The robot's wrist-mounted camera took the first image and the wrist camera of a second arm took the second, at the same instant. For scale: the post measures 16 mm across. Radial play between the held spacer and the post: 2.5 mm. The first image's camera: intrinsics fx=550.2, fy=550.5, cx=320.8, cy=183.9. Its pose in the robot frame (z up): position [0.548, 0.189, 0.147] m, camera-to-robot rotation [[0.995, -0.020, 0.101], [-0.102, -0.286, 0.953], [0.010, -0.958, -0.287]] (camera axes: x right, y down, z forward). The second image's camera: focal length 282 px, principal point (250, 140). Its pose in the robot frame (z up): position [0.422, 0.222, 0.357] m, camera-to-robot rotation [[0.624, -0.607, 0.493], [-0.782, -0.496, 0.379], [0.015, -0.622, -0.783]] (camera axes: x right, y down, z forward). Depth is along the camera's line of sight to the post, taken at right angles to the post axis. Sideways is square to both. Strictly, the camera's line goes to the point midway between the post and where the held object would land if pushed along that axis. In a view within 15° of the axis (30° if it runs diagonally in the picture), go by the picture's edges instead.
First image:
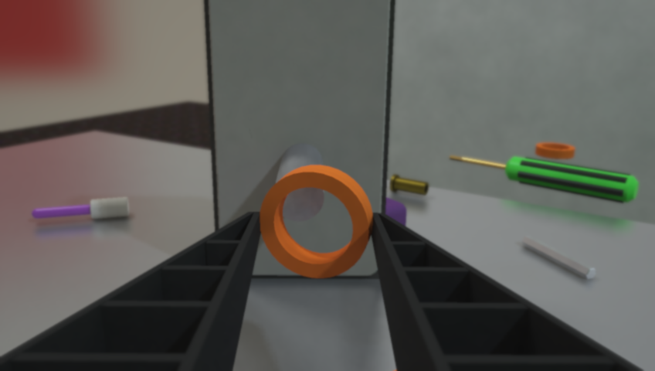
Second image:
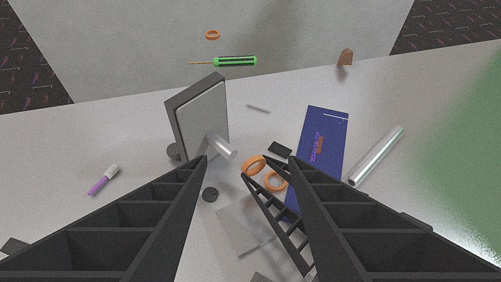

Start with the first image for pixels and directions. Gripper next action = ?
Tilt the held spacer's tail end 15° to the right, pivoting on its leading end. Shift the held spacer 6.4 mm to the left and 2.5 mm away from the viewer. Then push it straight on.
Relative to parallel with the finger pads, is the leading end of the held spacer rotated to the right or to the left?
right
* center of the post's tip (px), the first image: (298, 197)
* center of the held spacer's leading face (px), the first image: (319, 217)
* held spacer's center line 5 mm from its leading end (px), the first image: (314, 223)
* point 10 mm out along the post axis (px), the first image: (297, 207)
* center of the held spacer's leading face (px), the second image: (251, 163)
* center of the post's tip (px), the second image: (232, 155)
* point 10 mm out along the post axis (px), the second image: (239, 160)
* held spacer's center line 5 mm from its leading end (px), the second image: (254, 166)
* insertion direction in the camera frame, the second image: [-0.72, -0.55, 0.42]
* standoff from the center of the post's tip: 23.9 mm
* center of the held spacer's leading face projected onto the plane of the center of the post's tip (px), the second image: (236, 151)
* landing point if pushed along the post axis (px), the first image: (319, 190)
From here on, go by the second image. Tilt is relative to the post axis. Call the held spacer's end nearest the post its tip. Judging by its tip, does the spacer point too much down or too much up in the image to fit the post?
up
